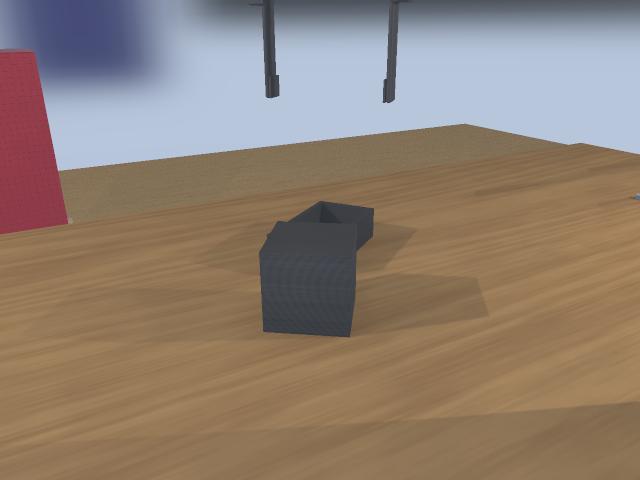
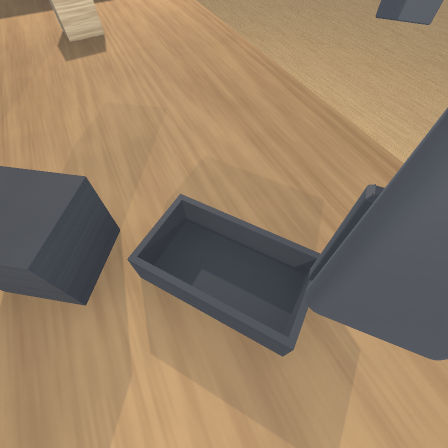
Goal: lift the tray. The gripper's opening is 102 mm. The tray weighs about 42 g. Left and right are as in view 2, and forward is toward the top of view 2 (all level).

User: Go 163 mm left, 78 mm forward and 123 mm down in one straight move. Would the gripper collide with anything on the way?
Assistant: Yes
